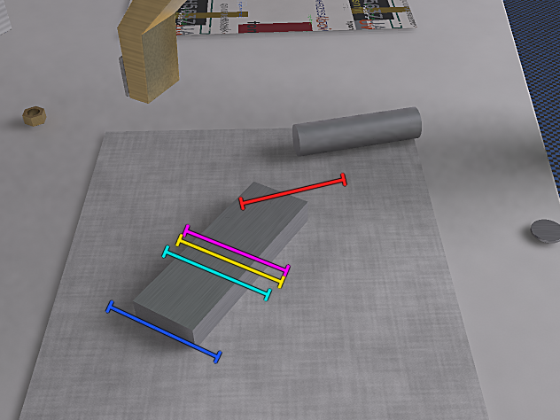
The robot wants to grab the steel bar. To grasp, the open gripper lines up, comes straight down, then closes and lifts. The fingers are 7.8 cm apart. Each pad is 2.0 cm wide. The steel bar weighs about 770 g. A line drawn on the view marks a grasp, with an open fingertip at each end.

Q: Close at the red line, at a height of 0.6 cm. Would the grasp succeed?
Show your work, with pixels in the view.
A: Open fingertips: (241, 203) and (343, 179)
Way in: a finger hits the steel bar at (243, 200).
Answer: No
